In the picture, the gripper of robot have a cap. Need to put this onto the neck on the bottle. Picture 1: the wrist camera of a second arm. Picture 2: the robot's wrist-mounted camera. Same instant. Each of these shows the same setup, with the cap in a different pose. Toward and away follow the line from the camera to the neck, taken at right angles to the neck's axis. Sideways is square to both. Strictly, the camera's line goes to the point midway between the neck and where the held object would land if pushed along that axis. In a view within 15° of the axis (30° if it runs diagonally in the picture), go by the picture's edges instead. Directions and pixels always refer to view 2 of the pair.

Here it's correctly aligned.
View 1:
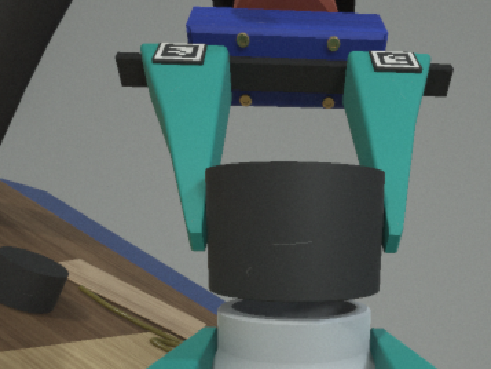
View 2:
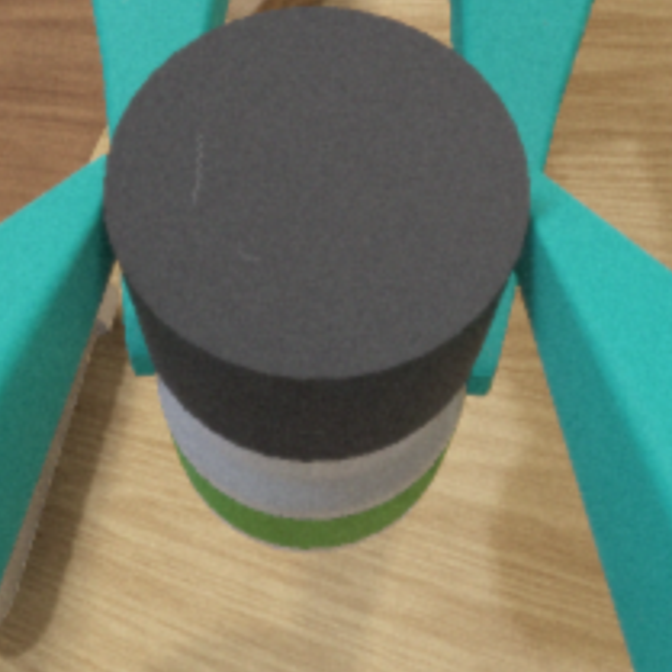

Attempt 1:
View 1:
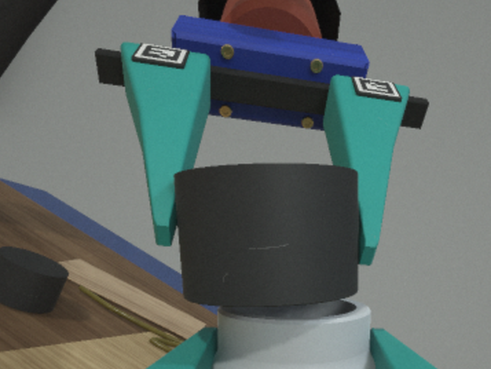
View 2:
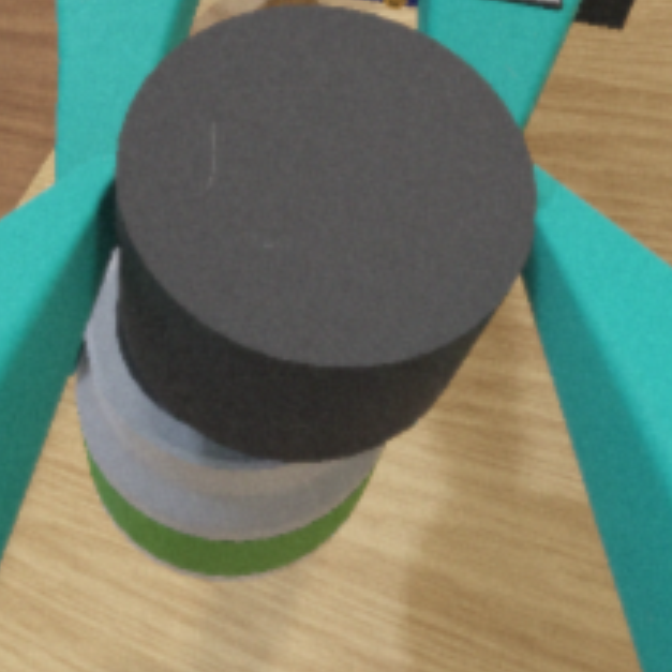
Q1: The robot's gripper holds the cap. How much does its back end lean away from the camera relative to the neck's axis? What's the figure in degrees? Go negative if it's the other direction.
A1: -0.4
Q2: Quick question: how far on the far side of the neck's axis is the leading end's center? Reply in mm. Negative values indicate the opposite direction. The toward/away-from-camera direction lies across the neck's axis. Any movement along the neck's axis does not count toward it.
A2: 2.3
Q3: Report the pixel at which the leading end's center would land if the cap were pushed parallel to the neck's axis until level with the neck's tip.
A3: (295, 301)

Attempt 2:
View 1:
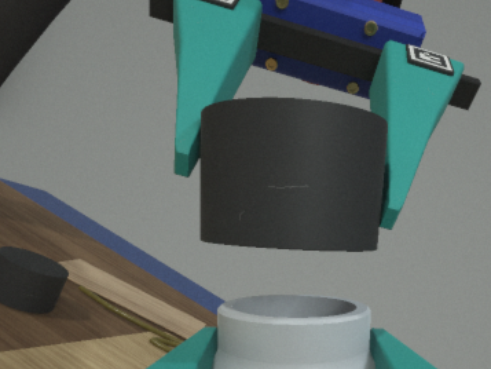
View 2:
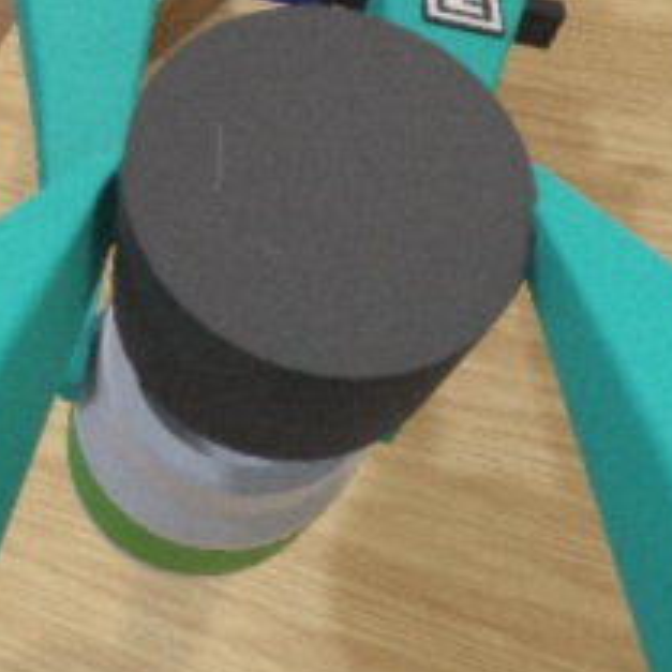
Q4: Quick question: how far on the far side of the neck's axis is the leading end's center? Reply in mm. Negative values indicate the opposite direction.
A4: 2.3
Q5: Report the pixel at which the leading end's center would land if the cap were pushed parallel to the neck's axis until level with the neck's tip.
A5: (264, 332)

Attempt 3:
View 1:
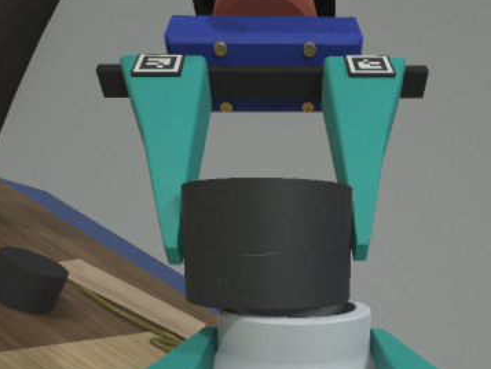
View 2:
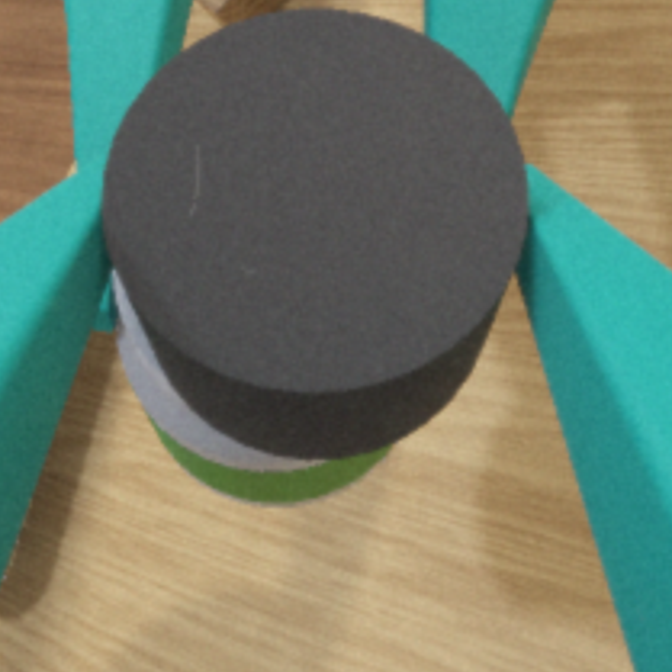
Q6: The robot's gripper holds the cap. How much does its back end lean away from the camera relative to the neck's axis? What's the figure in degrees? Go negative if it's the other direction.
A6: -1.7
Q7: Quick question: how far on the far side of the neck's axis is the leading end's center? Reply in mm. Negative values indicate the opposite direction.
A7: -5.4
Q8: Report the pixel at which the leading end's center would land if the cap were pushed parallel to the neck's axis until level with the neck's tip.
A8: (319, 287)

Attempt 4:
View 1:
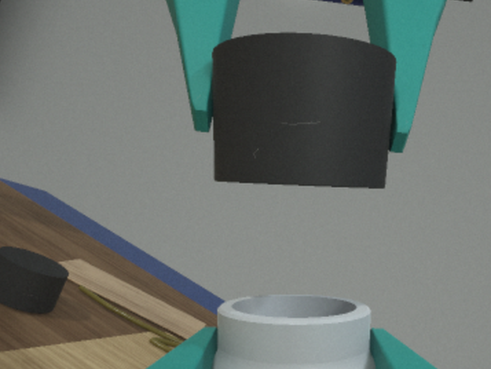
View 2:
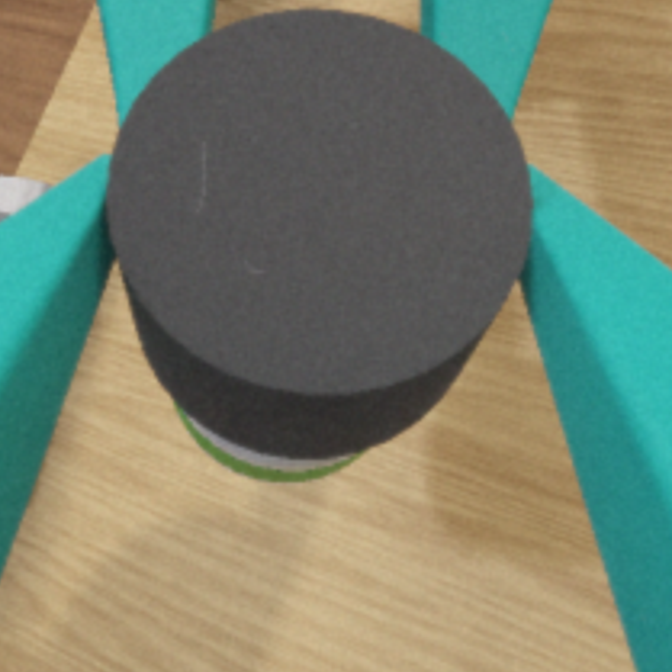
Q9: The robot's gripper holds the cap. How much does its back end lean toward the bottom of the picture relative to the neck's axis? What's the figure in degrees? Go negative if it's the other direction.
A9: -5.3
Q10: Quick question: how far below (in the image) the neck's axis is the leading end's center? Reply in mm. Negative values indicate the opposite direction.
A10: 5.5
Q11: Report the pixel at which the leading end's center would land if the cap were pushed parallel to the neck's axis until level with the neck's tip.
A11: (292, 337)

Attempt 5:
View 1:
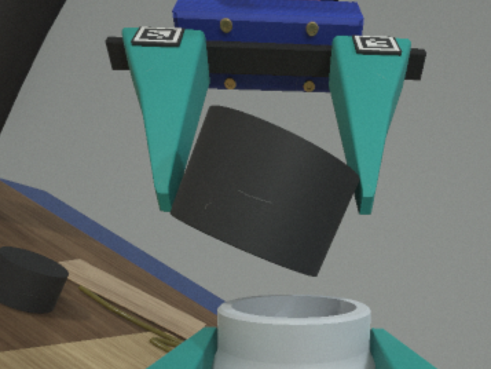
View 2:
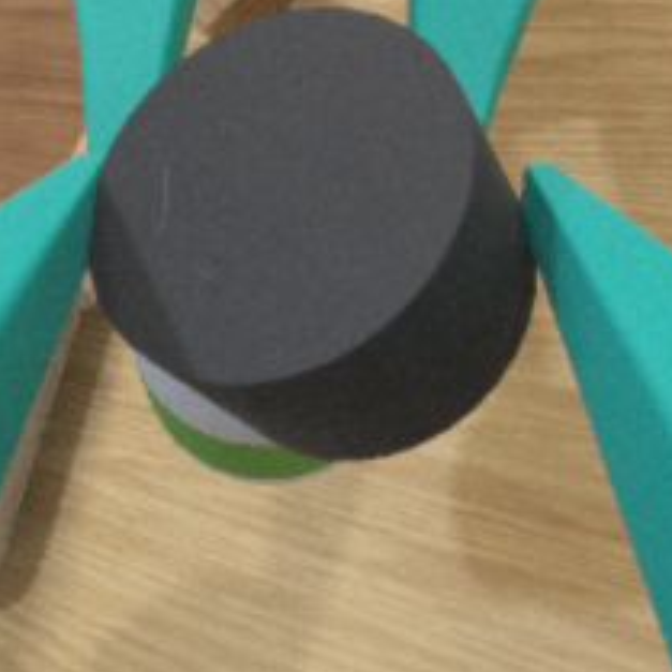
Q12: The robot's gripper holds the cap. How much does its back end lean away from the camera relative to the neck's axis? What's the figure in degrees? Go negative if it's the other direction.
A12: 0.2
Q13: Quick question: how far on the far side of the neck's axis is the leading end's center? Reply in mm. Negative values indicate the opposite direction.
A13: -12.7
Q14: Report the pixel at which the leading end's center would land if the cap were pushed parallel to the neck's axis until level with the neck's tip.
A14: (359, 329)
